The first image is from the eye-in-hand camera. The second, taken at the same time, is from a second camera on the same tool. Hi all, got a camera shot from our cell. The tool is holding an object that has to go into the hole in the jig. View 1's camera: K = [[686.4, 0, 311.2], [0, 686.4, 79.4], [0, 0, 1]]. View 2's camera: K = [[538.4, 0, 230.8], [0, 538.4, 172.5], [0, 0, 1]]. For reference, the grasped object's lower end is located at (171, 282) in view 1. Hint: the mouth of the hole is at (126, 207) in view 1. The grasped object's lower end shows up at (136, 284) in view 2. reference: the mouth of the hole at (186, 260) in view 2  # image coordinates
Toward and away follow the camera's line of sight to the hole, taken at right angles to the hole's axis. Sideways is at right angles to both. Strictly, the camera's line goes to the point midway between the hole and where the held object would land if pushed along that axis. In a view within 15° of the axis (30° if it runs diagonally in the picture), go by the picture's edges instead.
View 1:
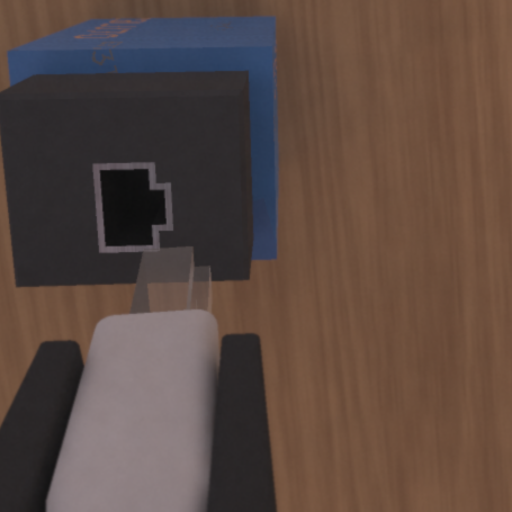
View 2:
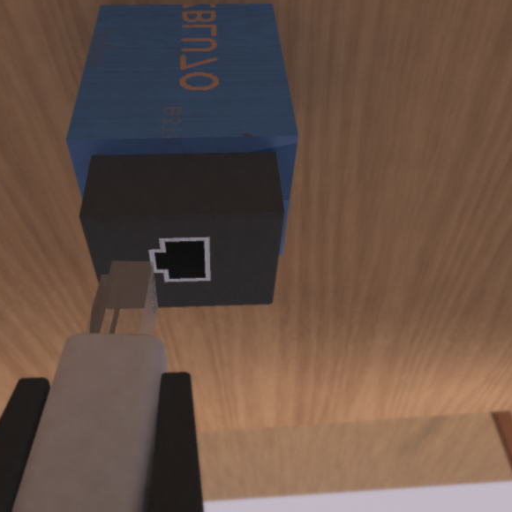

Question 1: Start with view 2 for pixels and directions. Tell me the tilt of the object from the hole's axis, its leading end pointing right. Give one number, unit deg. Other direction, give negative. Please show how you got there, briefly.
Leading end at (136, 284)
30 mm back along its center line: (97, 468)
If it were straight, that would be at (117, 482)
The difference has a component of 19.0 px left
At about 8.02 px/mm, that's 19.0 / 8.02 = 2.4 mm
Its rear end leans asin(2.4 / 30) = 5° that way, so its leading end points right
Final answer: 5

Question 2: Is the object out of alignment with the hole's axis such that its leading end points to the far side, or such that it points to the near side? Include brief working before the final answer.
If it were straight, the object would be seen about 57° from end-on
It's seen about 49° from end-on
Its rear end leans 57 - 49 = 8° to the near side, so its leading end points to the far side
Final answer: Far side

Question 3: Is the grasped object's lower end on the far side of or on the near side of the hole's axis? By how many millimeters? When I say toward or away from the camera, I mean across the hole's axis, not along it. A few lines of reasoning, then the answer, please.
View 2: leading end at (136, 284), hole at (186, 260)
View 1: leading end at (171, 282), hole at (126, 207)
Let g be the gap along the axis, d the offset away from view 2's camera, and s the offset to the right in view 2
s ≈ -8.6 mm
In view 2 it looks 4.0 mm out along the axis: 0.82 g + 0.58 d + 0.03 s = 4.0
In view 1 it looks 5.9 mm out along the axis: 0.42 g - 0.82 d + 0.4 s = 5.9
Solving: g = 9.7 mm, d = -6.4 mm
Final answer: 6.4 mm to the near side
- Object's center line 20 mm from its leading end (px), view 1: (156, 391)
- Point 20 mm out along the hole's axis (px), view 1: (90, 268)
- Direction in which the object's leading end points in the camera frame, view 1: [-0.10, -0.34, 0.94]
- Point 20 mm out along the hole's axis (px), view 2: (184, 360)
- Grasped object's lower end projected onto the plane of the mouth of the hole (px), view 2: (140, 237)
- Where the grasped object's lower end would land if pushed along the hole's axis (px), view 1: (181, 251)
